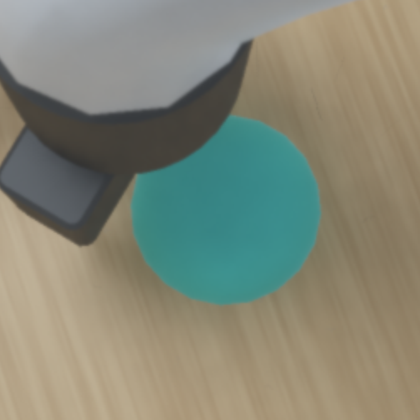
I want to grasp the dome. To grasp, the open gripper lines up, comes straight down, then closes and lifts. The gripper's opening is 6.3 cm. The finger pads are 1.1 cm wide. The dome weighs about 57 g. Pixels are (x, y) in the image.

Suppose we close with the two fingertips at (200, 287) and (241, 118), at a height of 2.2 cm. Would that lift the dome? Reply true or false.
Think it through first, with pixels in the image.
Way in: clear.
The fingers overlap it by 1.3 cm from their tips.
They meet a corner or a slope.
That's too steep for friction to hold.
Answer: false
